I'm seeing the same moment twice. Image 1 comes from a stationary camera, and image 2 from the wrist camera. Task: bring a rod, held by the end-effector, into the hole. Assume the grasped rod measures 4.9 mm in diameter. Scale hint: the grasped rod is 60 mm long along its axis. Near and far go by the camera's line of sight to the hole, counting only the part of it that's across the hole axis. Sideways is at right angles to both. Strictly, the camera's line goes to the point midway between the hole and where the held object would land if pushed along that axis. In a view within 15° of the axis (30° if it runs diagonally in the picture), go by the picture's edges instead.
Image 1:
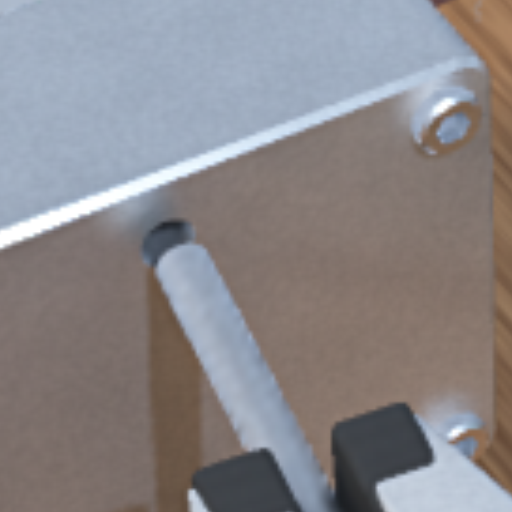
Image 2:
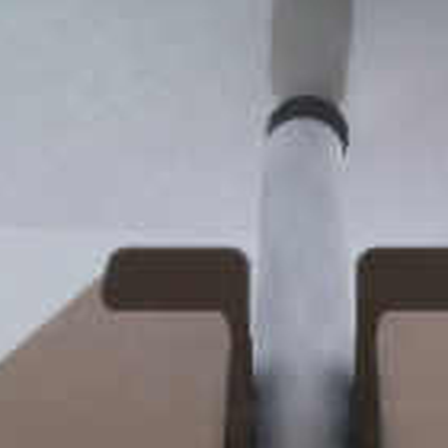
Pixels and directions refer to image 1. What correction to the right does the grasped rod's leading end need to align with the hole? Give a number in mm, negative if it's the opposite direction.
0.0
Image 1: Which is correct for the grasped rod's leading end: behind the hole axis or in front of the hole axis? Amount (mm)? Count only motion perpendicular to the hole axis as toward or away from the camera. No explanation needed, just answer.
0.2 mm in front
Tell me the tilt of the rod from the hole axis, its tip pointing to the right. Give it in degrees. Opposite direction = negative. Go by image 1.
+5
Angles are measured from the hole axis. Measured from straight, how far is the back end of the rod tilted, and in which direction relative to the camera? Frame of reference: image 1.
3°, toward the camera
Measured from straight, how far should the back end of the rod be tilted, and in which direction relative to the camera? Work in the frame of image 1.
3°, away from the camera
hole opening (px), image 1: [168, 243]
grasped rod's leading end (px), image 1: [183, 265]
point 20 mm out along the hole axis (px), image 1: [269, 388]
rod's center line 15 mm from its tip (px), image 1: [242, 379]
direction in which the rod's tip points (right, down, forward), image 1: [-0.39, -0.60, 0.69]
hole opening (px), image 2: [307, 135]
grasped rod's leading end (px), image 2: [303, 156]
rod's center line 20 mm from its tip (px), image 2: [303, 292]
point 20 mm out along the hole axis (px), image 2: [269, 259]
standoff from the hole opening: 3.3 mm
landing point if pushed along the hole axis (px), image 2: [308, 137]
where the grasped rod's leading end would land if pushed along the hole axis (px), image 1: [167, 242]
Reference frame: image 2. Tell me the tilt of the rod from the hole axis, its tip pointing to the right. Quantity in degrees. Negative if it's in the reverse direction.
-6
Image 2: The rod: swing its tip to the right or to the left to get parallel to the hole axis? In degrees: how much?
6° right
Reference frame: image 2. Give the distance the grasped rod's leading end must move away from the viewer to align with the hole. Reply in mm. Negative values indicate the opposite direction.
-0.2
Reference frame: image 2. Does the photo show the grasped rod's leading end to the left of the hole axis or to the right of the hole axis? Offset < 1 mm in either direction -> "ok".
ok
